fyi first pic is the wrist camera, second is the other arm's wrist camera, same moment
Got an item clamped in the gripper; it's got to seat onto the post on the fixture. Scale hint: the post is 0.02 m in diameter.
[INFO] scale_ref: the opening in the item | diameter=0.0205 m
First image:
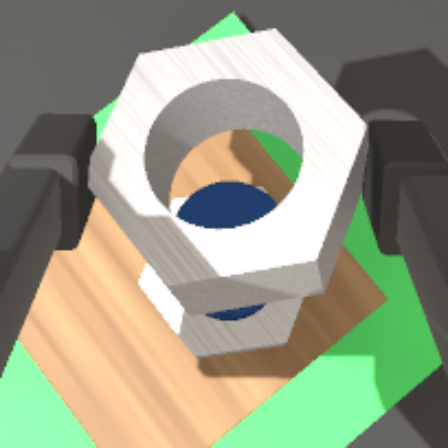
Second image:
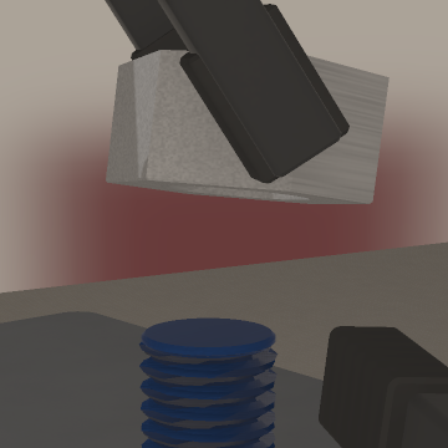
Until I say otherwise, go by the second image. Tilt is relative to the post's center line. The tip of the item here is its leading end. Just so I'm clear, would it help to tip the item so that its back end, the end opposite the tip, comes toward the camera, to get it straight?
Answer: Yes

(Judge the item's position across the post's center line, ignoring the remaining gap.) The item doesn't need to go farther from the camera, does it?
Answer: Yes, it does.

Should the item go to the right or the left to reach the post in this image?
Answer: The left

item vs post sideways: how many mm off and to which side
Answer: 4 mm, right

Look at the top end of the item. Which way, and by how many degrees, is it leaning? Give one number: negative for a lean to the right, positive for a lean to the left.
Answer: -7°

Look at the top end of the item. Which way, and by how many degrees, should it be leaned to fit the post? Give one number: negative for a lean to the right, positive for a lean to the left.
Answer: +7°
